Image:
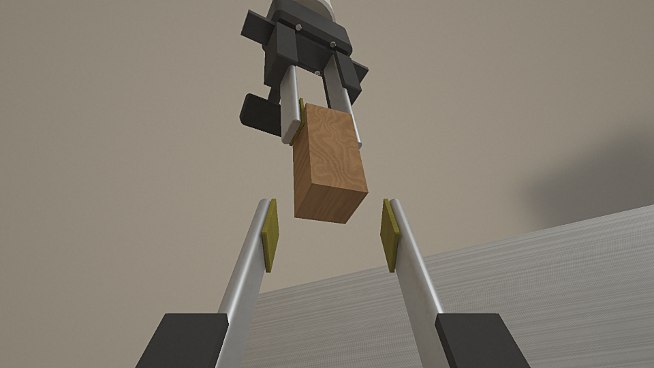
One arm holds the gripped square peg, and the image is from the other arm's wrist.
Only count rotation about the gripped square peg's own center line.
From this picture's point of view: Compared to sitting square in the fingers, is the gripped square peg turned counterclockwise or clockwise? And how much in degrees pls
8° counterclockwise
